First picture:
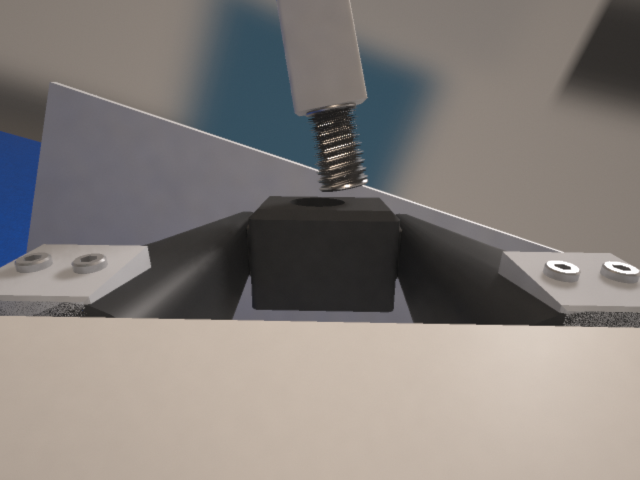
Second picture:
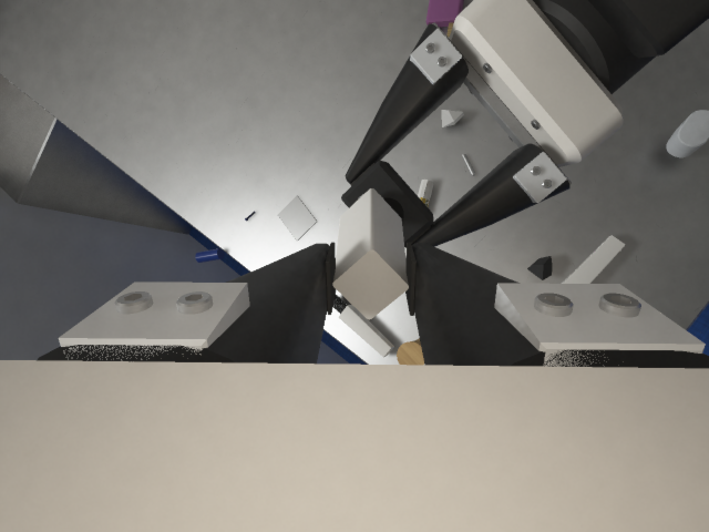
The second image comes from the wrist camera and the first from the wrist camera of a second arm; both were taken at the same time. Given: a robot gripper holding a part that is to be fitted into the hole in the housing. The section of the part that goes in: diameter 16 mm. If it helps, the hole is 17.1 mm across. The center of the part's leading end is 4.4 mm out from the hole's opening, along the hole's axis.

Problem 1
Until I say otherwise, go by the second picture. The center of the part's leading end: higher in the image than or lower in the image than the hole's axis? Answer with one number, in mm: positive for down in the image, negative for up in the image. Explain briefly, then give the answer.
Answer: Leading end at (370, 207), hole at (387, 214)
Gap along the axis ≈ 4.4 mm
Pushed straight in, it lands at (371, 206)
Its miss has a component of 7.9 px up in the image
Scale that way ≈ 1.98 px/mm
Offset = 7.9 / 1.98 = 4.0 mm
=> -4.0
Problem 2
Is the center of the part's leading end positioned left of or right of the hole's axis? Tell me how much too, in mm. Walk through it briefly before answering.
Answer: Leading end at (370, 207), hole at (387, 214)
Gap along the axis ≈ 4.4 mm
Pushed straight in, it lands at (371, 206)
Its miss has a component of 15.3 px left
Scale that way ≈ 1.95 px/mm
Offset = 15.3 / 1.95 = 7.8 mm
=> left, 7.8 mm
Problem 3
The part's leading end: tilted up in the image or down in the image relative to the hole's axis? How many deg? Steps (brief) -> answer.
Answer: Leading end at (370, 207)
50 mm back along its center line: (370, 236)
If it were straight, that would be at (352, 217)
The difference has a component of 18.6 px down in the image
At about 2.59 px/mm, that's 18.6 / 2.59 = 7.2 mm
Its rear end leans asin(7.2 / 50) = 8° that way, so its leading end points up in the image
=> up, 8°
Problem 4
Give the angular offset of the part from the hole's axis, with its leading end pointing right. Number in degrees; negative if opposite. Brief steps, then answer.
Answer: Leading end at (370, 207)
50 mm back along its center line: (370, 236)
If it were straight, that would be at (352, 217)
The difference has a component of 17.6 px right
At about 2.57 px/mm, that's 17.6 / 2.57 = 6.8 mm
Its rear end leans asin(6.8 / 50) = 8° that way, so its leading end points left
=> -8
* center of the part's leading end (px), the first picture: (343, 186)
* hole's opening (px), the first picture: (317, 201)
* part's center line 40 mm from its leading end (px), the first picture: (320, 49)
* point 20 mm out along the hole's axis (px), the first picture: (318, 134)
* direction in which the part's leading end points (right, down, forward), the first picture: [0.19, 0.95, 0.27]
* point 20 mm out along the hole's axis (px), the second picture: (382, 218)
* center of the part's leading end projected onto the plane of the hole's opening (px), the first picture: (343, 200)
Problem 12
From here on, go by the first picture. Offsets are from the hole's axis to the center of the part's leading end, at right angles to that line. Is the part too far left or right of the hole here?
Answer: right
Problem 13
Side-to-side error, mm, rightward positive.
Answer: 8.2 mm
